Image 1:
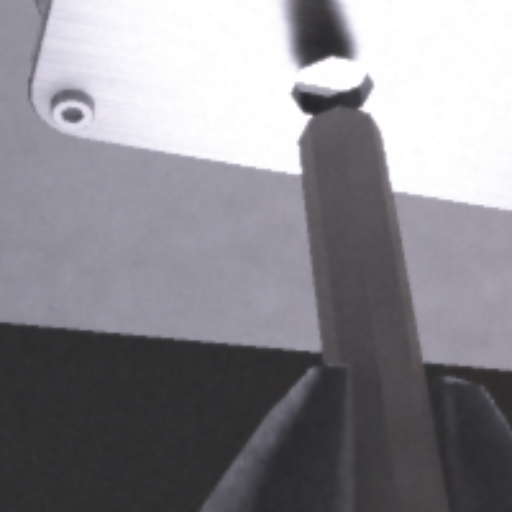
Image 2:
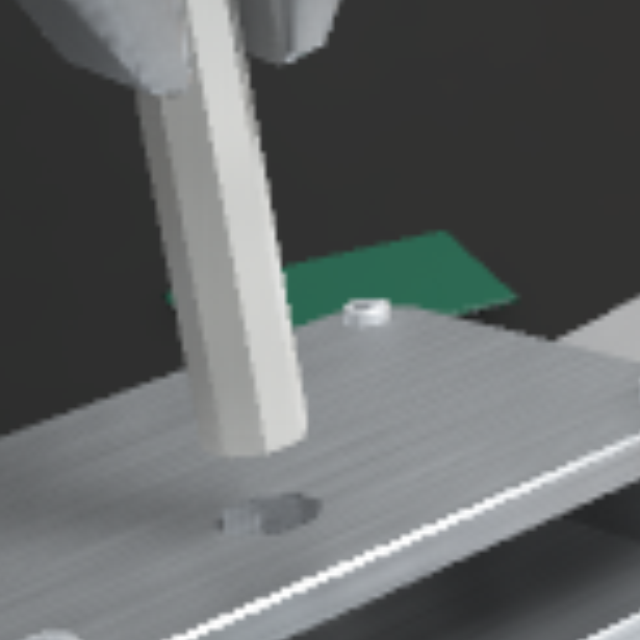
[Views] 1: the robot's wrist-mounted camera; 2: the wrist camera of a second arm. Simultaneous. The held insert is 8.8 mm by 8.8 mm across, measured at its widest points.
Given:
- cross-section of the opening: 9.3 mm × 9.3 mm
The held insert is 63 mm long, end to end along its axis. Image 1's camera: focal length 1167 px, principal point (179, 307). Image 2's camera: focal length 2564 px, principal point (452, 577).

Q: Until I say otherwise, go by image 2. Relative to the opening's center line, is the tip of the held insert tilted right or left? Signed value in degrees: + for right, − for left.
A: 0

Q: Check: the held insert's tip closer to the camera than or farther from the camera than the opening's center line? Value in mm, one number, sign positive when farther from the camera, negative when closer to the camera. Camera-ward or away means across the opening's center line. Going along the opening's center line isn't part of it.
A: 0.0

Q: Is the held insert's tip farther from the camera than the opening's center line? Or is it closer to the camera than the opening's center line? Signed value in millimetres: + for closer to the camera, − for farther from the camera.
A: 0.0
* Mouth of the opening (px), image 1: (332, 89)
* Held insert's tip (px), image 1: (339, 136)
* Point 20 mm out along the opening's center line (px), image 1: (352, 226)
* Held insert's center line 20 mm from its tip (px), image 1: (360, 280)
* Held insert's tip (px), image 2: (255, 437)
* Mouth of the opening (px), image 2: (268, 515)
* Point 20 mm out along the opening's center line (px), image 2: (229, 295)
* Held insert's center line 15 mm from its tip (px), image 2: (225, 270)
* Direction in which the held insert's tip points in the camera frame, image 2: [0.14, 0.91, 0.39]
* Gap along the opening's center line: 7.2 mm
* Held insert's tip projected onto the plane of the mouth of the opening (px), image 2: (268, 514)
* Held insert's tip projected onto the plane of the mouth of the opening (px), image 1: (332, 89)

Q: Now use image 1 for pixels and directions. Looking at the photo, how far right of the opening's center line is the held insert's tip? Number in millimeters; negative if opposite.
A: 0.1
